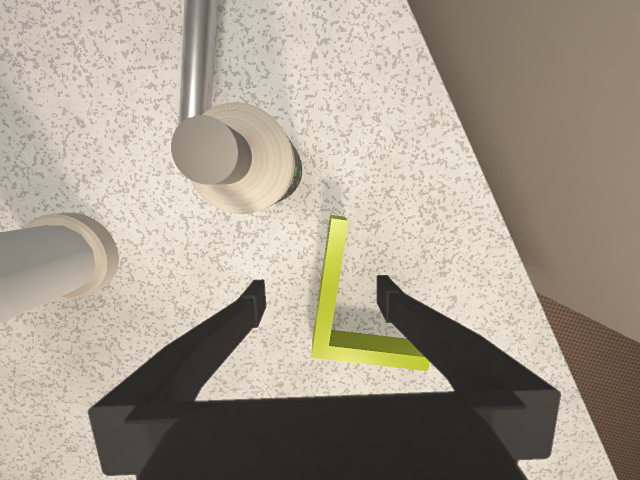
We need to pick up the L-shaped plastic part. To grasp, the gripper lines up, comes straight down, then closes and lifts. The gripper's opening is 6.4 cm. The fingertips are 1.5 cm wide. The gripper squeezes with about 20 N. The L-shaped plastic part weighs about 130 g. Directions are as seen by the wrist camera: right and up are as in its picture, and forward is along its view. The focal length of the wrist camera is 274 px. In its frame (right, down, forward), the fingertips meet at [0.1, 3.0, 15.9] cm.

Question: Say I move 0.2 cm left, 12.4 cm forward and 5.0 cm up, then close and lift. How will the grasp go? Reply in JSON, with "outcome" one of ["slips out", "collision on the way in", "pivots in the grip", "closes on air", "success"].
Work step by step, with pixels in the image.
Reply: Open fingertips: [287, 221] and [349, 219]
Their height above the table: 1.2 cm
Way in: clear.
The fingers overlap it by 2.2 cm from their tips.
Width at the pads: 1.6 cm
Once gripped, the pads press on it head-on.
Weight: about 130 g
Center of mass: [349, 314], 10.3 cm horizontally from the middle of where it's gripped
The pads can hold that.
Answer: {"outcome": "success"}

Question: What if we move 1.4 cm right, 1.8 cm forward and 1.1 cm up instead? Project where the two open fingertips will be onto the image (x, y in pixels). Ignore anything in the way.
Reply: [292, 270] and [391, 266]

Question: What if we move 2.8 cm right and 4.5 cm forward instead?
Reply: [315, 281] and [401, 278]

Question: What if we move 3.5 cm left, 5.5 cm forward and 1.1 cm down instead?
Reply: [235, 293] and [317, 290]

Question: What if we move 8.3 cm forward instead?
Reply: [284, 275] and [356, 272]
